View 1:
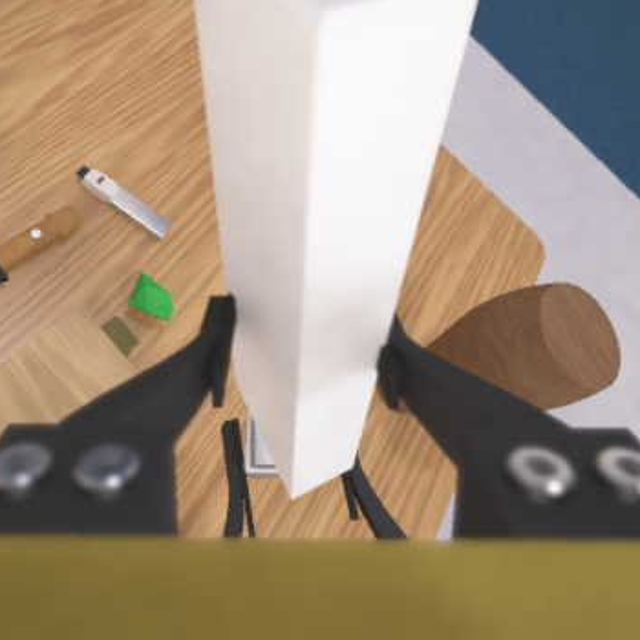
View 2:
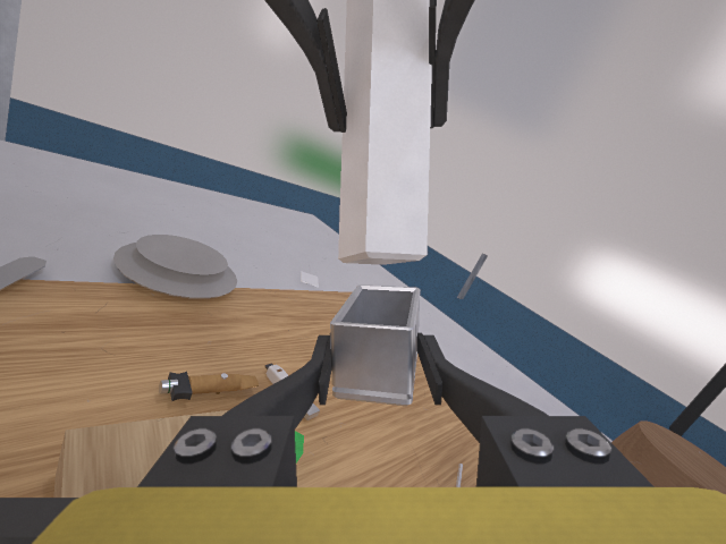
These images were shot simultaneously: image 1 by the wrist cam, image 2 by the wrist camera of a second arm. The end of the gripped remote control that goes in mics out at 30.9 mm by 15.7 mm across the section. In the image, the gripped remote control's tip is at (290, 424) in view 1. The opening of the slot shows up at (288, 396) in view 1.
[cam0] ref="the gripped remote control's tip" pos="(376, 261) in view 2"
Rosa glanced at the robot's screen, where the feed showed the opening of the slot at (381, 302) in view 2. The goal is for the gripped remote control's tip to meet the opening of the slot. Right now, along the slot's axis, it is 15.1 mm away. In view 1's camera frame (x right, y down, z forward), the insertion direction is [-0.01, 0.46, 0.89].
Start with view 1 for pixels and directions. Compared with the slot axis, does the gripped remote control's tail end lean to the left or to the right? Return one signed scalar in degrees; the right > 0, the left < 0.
-1
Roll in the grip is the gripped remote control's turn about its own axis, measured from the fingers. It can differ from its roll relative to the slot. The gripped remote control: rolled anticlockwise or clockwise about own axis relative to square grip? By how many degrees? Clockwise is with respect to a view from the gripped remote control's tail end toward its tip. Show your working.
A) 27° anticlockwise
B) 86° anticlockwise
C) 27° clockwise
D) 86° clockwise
Across its tip, its midline runs from (266, 436) to (314, 413)
Square in the fingers, that would run from (263, 424) to (317, 424)
So it's rolled about 27° anticlockwise
So: A
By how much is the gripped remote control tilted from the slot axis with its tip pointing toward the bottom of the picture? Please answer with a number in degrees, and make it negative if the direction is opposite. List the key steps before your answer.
Tip at (290, 424)
50 mm back along its center line: (295, 309)
If it were straight, that would be at (302, 386)
The difference has a component of 79.7 px toward the top of the picture
At about 5.8 px/mm, that's 79.7 / 5.8 = 13.7 mm
Its tail end leans asin(13.7 / 50) = 16° that way, so its tip points toward the bottom of the picture
So: 16
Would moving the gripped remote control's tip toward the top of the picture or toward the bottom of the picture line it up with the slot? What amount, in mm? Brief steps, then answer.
Tip at (290, 424), slot at (288, 396)
Gap along the axis ≈ 15.1 mm
Pushed straight in, it lands at (288, 431)
Its miss has a component of 34.8 px toward the bottom of the picture
Scale that way ≈ 3.94 px/mm
Offset = 34.8 / 3.94 = 8.8 mm
So: Up, 8.8 mm
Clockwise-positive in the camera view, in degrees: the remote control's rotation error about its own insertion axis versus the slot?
-27°
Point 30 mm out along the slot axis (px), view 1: (293, 374)
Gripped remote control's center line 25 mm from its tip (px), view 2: (379, 173)
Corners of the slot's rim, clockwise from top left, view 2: (362, 286), (413, 288), (406, 325), (339, 320)
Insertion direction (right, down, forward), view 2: [0.00, 0.97, 0.25]
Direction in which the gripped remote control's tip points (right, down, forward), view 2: [-0.03, 1.00, -0.03]
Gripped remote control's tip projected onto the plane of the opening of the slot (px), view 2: (376, 312)
